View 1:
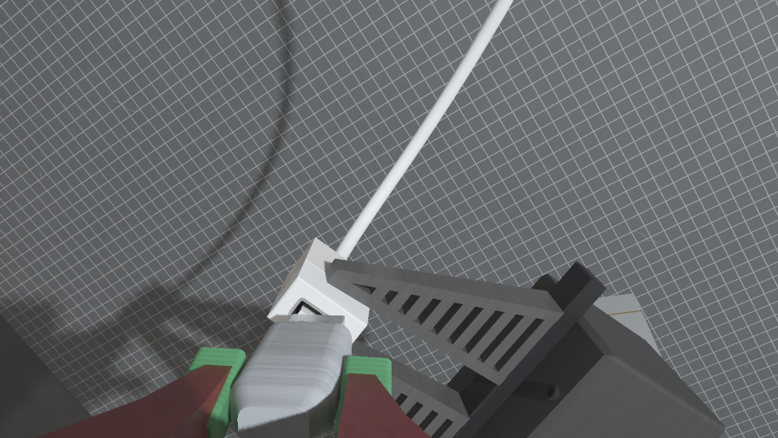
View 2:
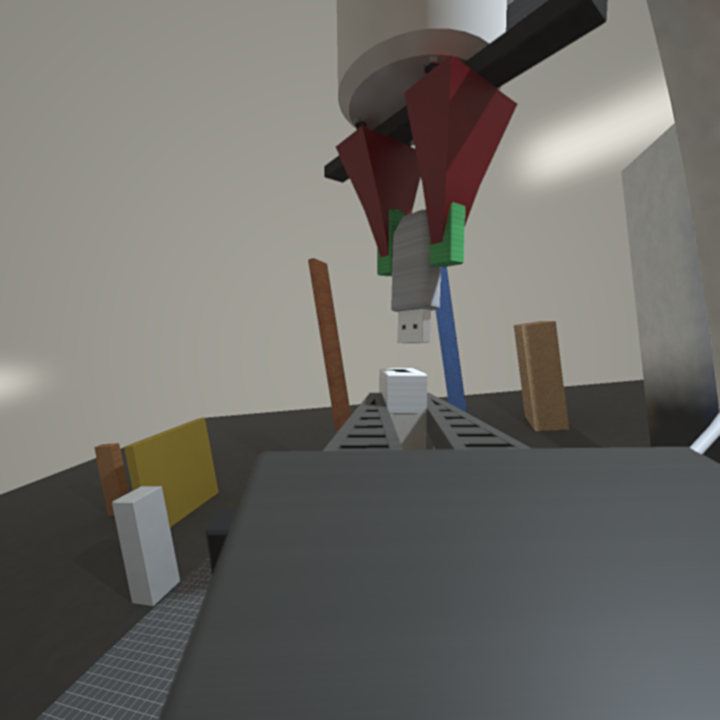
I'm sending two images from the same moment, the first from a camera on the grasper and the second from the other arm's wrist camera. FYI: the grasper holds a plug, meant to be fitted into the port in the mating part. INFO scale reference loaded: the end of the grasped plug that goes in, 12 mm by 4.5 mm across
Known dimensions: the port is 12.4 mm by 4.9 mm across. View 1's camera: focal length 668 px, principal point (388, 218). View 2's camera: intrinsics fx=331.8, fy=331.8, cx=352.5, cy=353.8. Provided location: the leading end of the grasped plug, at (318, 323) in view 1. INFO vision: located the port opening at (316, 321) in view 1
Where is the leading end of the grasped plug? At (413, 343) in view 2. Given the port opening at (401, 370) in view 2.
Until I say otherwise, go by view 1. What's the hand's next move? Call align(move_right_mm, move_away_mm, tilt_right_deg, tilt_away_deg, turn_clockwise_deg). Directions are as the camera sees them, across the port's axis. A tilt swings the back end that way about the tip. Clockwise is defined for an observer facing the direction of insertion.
align(-0.6, 4.4, 3, 3, 36)
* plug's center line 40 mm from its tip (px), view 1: (282, 406)
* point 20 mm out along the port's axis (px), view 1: (305, 359)
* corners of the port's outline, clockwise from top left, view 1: (301, 299), (343, 328), (331, 343), (290, 314)
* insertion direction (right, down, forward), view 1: [0.02, -0.26, 0.96]
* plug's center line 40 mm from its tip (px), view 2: (416, 234)
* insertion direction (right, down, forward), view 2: [-0.01, 1.00, 0.05]
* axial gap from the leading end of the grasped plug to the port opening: 10.2 mm
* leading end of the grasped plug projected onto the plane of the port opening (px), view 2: (412, 370)
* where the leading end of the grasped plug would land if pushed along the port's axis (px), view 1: (324, 306)
